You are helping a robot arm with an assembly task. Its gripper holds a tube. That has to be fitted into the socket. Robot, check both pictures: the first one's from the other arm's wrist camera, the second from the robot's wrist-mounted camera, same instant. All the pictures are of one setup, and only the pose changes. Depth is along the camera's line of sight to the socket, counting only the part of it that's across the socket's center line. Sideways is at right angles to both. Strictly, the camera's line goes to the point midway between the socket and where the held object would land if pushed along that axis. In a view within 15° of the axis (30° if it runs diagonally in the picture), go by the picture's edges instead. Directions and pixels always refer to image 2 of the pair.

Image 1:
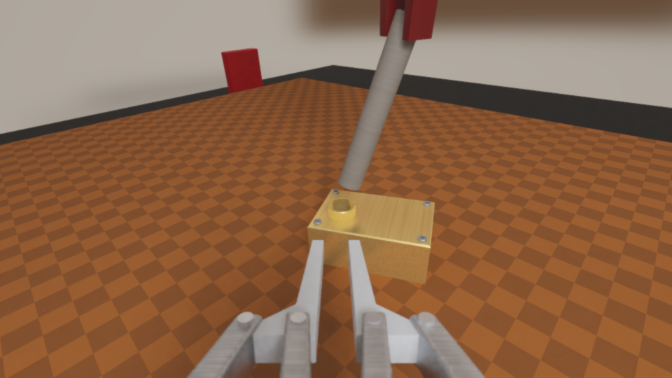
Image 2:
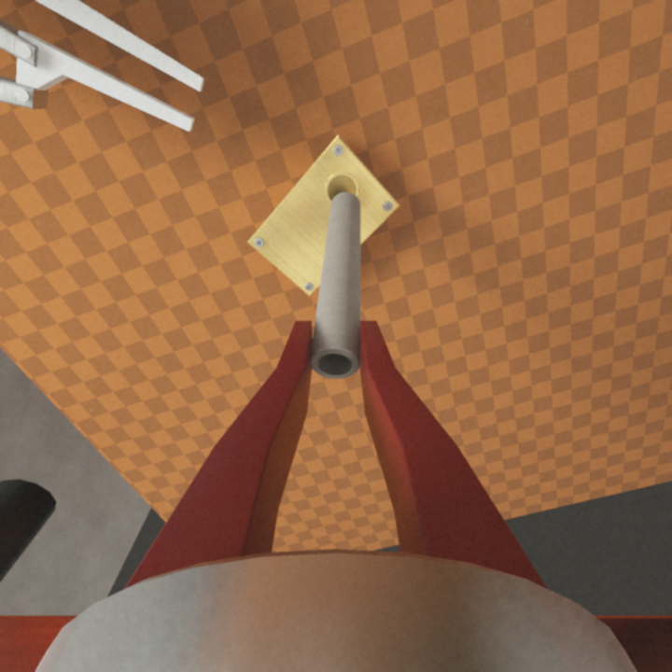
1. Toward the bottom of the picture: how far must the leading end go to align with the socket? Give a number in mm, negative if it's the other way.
-7.0
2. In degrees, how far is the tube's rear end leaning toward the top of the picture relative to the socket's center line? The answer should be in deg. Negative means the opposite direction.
-19
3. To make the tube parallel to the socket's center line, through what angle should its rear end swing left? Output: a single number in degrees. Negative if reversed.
-5
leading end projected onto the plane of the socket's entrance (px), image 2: (344, 203)

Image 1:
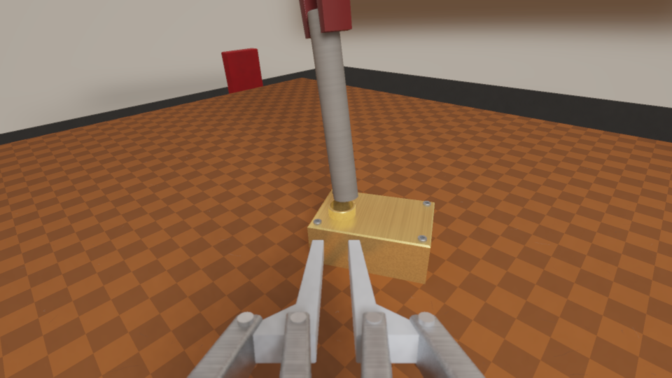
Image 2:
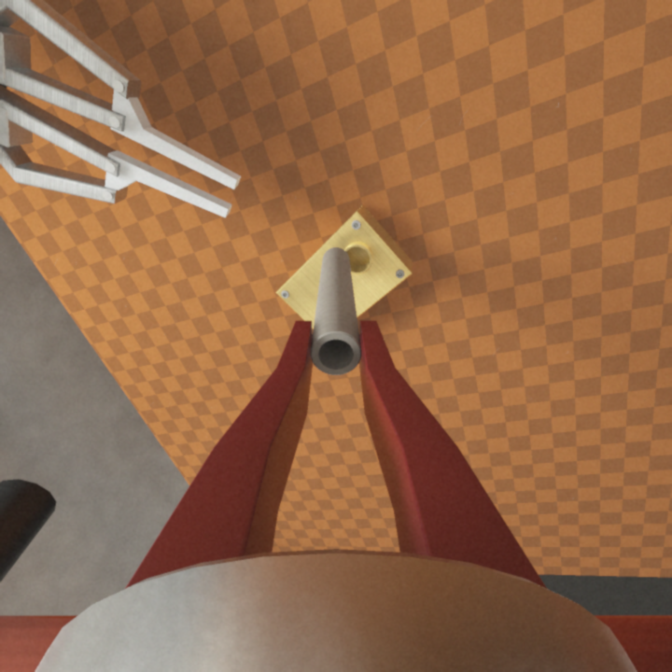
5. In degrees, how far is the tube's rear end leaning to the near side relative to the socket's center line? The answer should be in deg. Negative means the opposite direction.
6
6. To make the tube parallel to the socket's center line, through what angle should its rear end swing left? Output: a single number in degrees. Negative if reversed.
9
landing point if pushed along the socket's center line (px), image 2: (339, 255)

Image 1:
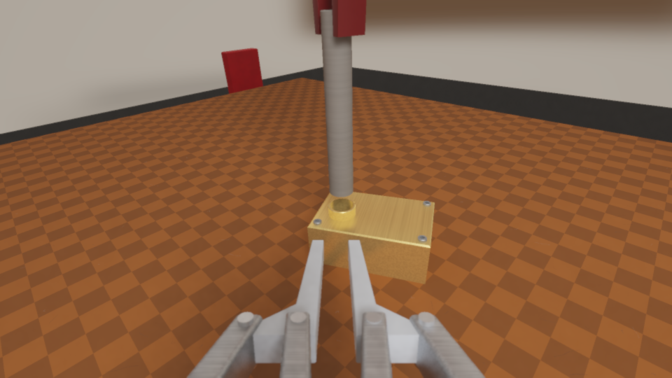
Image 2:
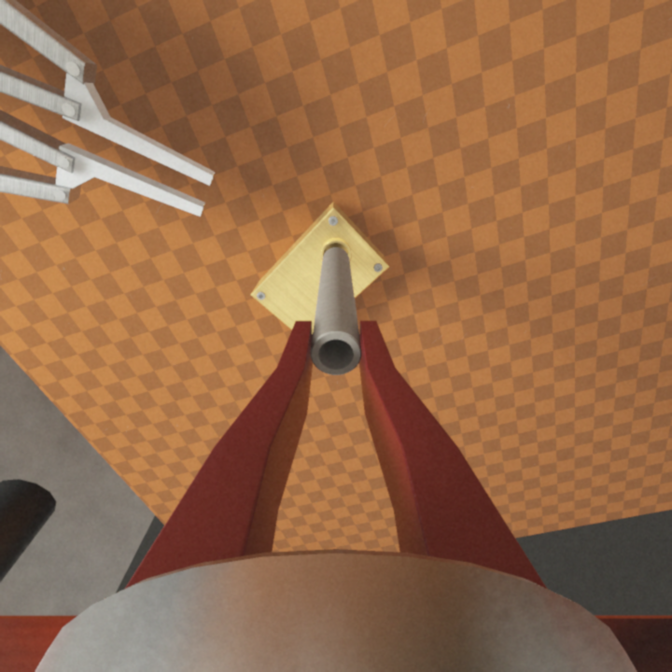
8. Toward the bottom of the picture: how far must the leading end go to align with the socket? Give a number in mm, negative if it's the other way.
0.0
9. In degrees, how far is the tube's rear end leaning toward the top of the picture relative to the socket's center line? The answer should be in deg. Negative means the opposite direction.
0
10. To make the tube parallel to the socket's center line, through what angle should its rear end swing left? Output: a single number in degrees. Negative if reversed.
0
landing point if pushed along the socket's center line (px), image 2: (336, 256)
